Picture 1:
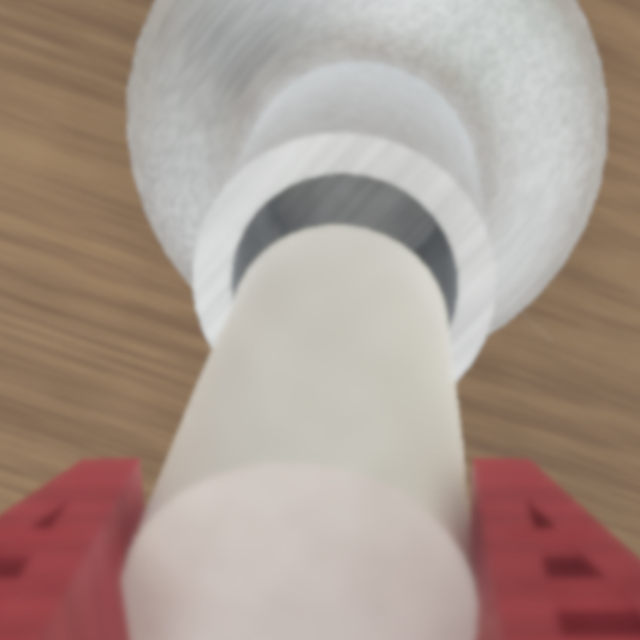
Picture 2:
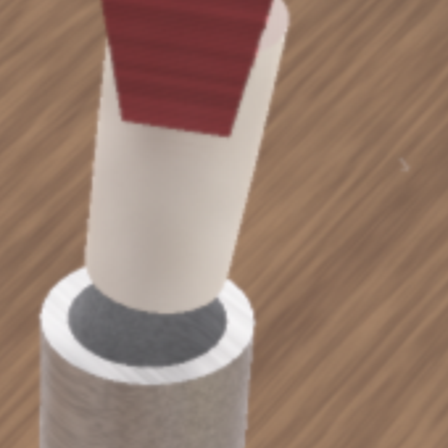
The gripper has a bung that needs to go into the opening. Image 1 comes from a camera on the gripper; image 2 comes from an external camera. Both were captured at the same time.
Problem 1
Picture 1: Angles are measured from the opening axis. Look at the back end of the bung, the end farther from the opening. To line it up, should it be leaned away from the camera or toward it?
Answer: Toward it
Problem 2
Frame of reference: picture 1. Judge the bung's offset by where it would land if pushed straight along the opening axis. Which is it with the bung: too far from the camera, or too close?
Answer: Too far from the camera, 0.8 mm.
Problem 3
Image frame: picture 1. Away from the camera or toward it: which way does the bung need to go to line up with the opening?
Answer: toward
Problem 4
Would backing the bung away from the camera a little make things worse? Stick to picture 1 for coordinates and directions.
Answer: Yes
